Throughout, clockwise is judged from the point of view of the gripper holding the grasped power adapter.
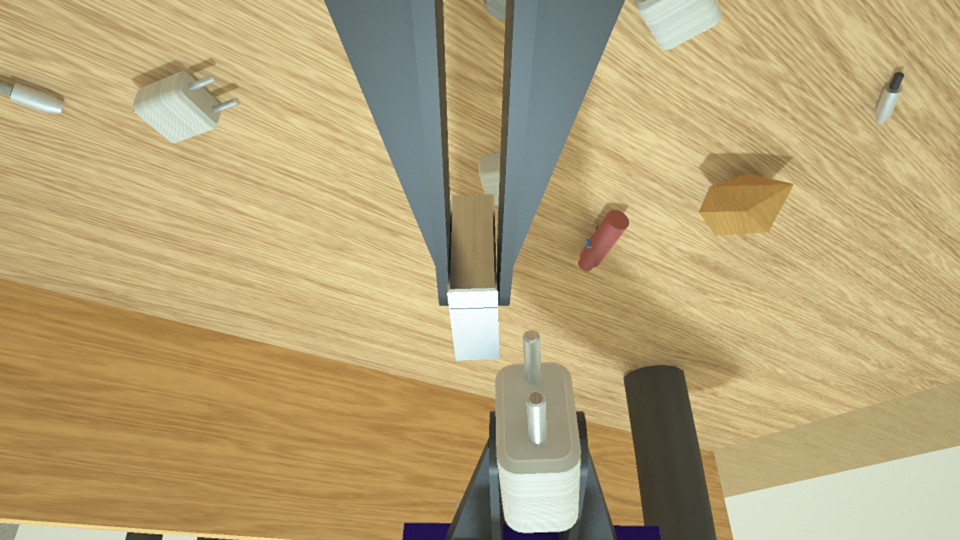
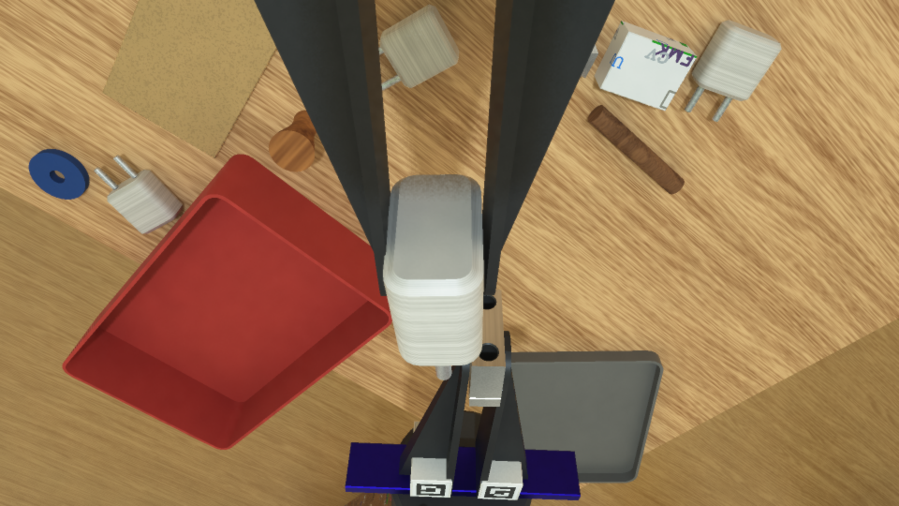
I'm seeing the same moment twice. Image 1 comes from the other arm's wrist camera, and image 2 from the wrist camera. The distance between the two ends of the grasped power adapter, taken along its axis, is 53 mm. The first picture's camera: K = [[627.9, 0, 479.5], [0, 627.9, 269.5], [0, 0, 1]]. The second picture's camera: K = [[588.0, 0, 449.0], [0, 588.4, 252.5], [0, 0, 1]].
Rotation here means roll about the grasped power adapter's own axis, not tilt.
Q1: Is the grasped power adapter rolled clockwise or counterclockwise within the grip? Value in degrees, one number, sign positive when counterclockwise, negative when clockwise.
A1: -2
